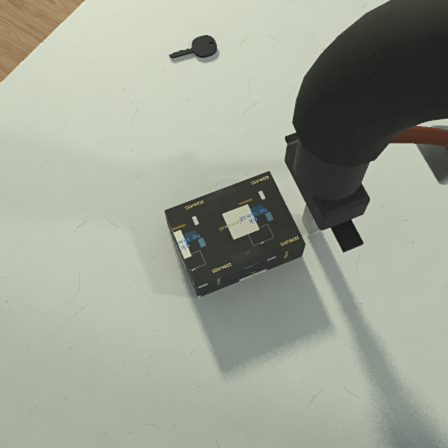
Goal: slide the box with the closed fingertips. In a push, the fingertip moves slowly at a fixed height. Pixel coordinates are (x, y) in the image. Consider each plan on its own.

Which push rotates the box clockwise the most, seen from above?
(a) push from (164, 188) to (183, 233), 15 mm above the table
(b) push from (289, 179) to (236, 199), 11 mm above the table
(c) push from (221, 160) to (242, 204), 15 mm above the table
(c)
